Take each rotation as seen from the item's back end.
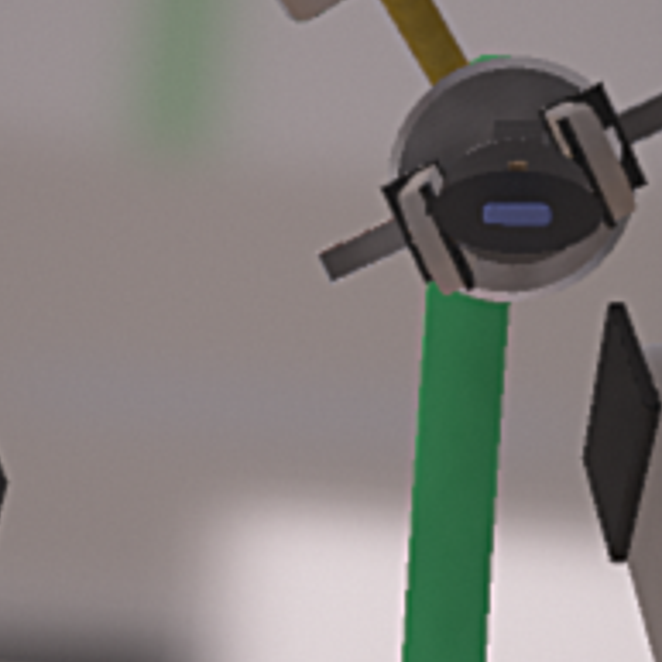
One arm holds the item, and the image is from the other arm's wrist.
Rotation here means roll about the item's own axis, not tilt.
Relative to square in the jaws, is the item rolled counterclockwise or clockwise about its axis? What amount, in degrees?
27 degrees counterclockwise
